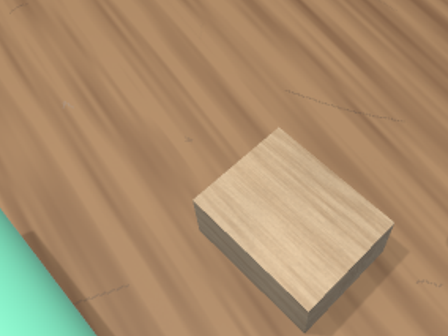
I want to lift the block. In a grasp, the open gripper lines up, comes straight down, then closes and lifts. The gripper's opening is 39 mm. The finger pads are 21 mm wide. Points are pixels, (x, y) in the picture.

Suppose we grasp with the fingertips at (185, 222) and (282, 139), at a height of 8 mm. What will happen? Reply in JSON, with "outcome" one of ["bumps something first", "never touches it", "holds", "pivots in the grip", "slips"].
{"outcome": "holds"}
